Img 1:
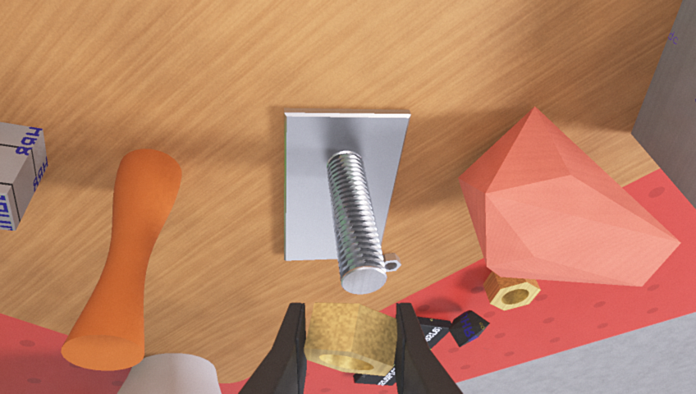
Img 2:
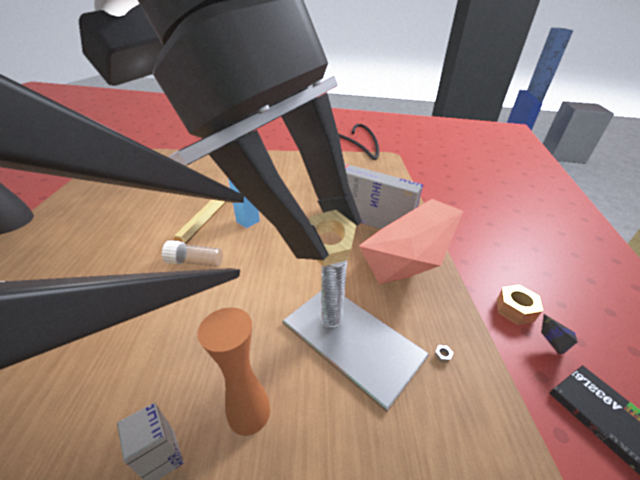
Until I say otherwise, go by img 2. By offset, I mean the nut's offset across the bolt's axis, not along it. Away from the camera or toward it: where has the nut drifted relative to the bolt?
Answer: Toward it
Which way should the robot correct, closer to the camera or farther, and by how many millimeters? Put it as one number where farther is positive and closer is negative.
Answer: +3.4 mm
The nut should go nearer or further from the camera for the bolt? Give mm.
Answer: Further, 3.4 mm.
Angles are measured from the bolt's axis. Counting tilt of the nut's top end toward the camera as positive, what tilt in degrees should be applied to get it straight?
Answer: -22°
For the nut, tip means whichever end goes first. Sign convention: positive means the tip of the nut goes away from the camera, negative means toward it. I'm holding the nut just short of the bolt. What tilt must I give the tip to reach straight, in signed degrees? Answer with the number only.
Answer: -22
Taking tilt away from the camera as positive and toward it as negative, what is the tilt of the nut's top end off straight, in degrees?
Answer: -22°
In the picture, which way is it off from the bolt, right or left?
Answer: left
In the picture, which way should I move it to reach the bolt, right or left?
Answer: right
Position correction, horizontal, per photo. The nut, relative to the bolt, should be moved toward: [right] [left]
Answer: Right
